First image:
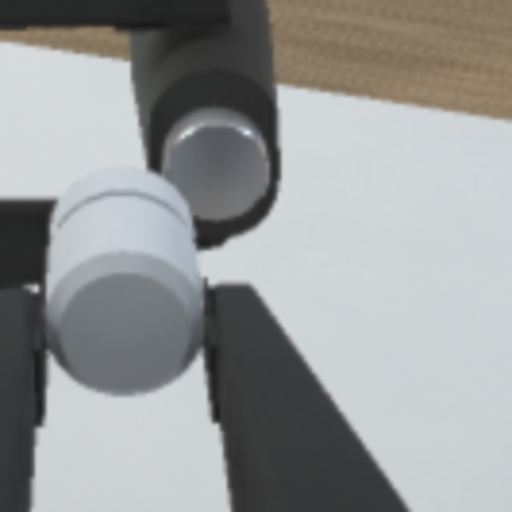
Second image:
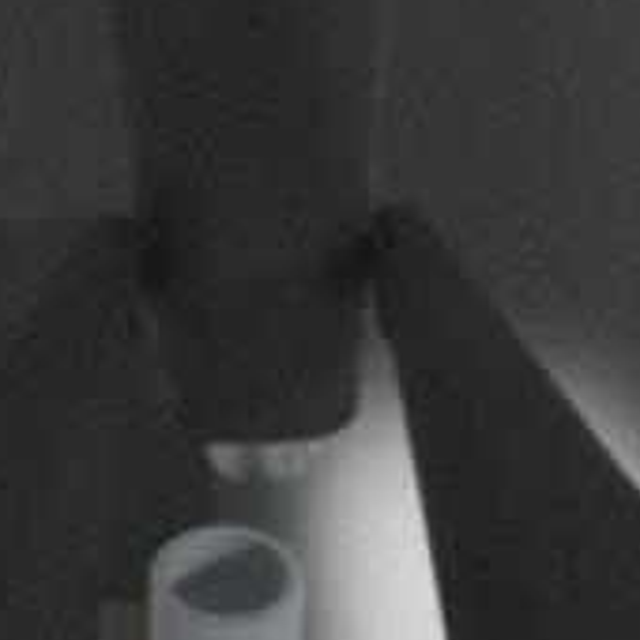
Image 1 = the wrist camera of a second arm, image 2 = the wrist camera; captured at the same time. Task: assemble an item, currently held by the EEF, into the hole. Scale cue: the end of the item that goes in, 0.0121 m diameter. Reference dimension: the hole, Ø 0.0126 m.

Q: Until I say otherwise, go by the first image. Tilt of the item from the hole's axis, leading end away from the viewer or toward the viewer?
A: Toward
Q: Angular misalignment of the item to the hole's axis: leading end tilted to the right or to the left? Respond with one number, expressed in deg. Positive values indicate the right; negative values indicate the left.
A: -1
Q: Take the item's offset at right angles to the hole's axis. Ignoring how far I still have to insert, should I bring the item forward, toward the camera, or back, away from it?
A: I should bring it back.
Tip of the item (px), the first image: (216, 172)
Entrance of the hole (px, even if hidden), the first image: (121, 231)
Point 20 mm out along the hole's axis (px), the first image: (119, 164)
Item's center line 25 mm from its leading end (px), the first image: (208, 110)
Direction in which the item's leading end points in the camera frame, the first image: [-0.04, 0.28, -0.96]
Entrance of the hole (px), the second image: (227, 573)
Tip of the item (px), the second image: (262, 450)
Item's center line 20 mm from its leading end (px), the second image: (256, 286)
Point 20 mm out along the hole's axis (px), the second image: (230, 408)
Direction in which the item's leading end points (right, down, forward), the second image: [0.05, 0.94, 0.33]
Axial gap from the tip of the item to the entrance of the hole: 7 mm
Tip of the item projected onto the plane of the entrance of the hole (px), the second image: (261, 505)
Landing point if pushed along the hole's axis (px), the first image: (221, 196)
